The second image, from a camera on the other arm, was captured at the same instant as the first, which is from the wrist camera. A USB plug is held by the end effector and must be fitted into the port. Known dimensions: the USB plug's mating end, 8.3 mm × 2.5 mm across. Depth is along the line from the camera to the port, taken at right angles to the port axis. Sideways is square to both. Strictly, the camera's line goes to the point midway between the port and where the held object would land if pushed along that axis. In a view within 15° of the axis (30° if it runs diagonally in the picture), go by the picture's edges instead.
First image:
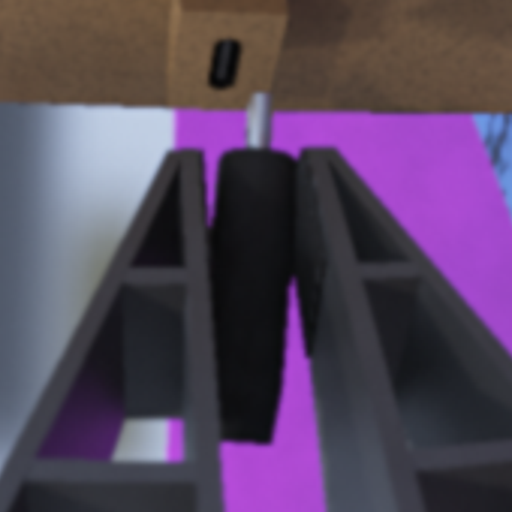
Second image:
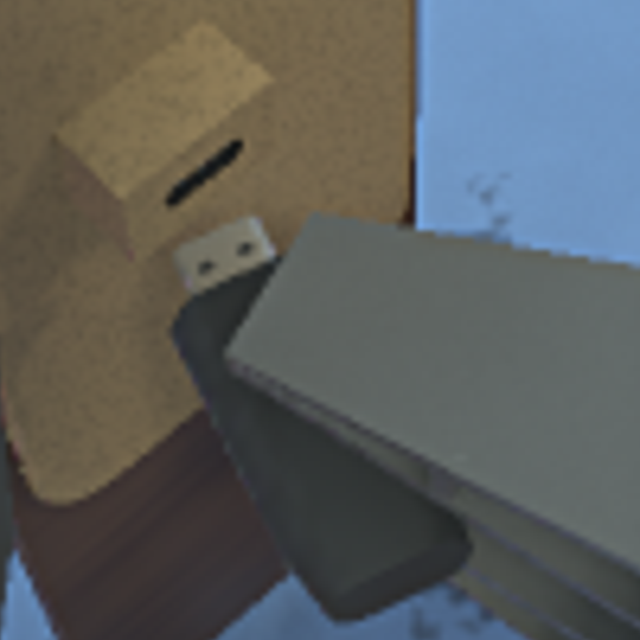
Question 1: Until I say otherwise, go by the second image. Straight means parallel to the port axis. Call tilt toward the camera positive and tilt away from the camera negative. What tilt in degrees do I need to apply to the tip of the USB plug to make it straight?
+11°

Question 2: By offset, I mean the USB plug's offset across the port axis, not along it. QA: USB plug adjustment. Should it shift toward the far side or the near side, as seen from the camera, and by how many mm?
Near side, 3.1 mm

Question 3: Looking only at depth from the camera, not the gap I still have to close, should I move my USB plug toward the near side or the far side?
Toward the near side.

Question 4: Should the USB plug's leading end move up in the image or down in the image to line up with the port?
up

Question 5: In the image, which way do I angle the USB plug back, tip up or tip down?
Tip down
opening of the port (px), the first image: [224, 65]
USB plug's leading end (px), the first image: [260, 103]
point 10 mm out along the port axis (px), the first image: [229, 140]
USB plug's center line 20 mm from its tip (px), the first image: [247, 283]
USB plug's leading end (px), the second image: [213, 237]
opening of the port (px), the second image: [204, 173]
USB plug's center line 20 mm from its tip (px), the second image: [310, 416]
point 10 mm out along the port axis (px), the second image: [283, 245]
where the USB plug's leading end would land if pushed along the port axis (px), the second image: [188, 213]
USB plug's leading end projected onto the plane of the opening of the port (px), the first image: [258, 79]
